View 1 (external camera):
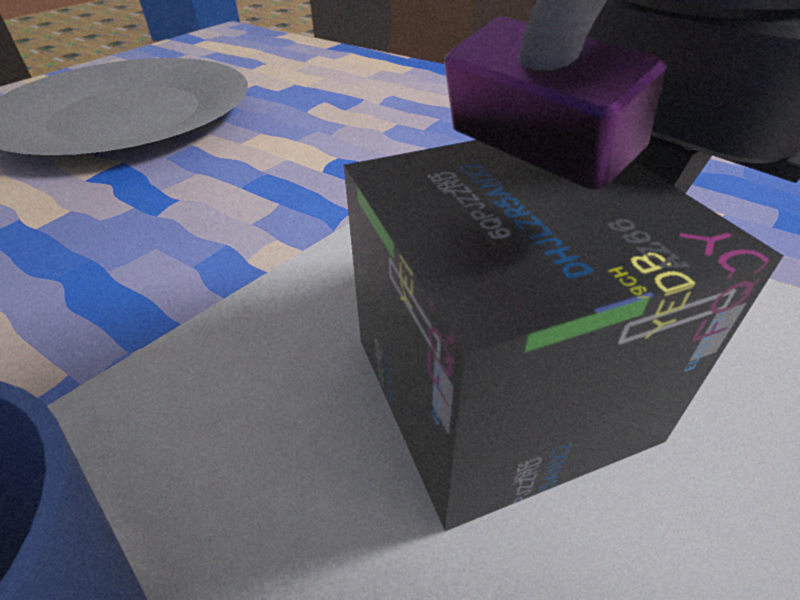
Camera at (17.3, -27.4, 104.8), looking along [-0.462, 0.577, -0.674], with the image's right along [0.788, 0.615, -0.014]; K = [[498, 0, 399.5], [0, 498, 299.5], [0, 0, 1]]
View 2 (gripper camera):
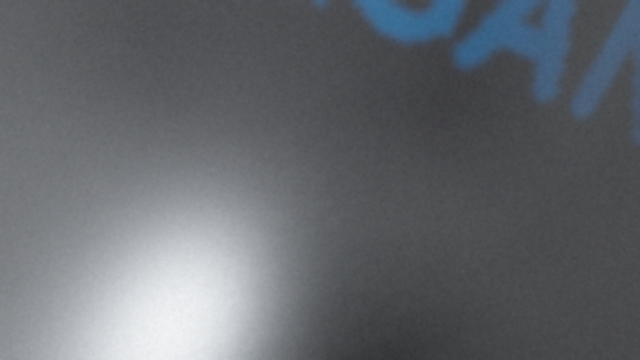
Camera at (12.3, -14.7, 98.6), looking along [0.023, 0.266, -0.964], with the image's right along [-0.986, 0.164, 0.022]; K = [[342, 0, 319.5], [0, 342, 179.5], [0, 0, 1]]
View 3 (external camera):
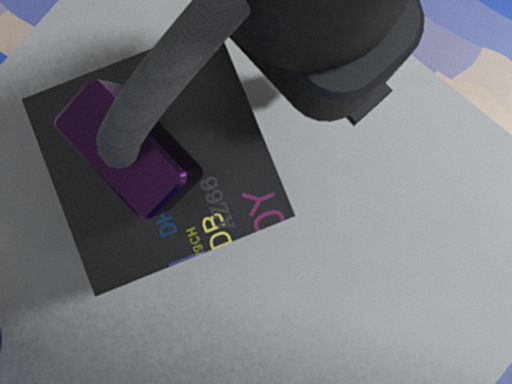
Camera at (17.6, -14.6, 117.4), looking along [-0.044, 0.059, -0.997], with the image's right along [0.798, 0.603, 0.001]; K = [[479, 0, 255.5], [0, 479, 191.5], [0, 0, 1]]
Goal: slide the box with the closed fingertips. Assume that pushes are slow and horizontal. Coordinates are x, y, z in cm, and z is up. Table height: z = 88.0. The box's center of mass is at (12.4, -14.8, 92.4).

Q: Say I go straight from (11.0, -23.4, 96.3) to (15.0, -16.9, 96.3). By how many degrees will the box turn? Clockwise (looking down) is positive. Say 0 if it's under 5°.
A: -32
